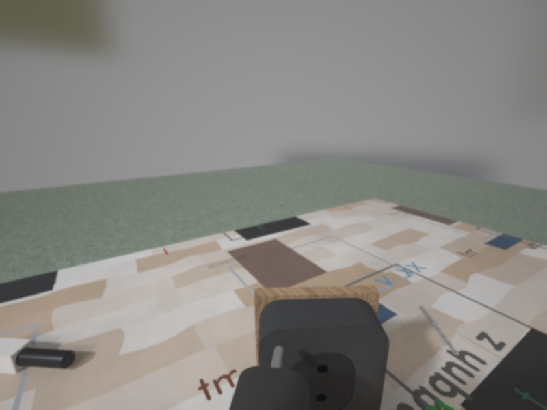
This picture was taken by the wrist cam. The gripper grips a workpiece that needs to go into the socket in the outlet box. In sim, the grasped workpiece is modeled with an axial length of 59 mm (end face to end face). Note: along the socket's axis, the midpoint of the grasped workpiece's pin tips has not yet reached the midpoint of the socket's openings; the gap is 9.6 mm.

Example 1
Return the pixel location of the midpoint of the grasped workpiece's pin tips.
(279, 366)
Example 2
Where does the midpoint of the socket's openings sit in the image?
(322, 384)
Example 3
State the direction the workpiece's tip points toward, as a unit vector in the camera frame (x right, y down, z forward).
[0.13, -0.29, 0.95]
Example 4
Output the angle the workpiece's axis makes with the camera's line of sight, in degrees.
48°
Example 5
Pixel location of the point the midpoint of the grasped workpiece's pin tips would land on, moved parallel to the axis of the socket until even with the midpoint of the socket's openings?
(278, 349)
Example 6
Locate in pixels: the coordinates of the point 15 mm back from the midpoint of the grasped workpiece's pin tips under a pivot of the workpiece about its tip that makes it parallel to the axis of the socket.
(281, 399)
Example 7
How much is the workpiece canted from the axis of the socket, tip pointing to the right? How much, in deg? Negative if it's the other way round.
10
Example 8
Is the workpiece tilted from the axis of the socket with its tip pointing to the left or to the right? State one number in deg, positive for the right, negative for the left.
10
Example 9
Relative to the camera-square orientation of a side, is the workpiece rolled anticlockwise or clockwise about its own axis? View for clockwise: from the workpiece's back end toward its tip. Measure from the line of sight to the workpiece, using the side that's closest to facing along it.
anticlockwise
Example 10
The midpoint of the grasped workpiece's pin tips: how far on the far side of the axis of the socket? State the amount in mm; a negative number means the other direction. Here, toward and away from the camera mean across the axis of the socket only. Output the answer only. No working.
-25.7
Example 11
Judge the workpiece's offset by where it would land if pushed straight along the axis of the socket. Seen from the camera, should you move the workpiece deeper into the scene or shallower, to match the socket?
Deeper
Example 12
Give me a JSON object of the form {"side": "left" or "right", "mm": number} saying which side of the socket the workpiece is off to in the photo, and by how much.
{"side": "left", "mm": 18.8}
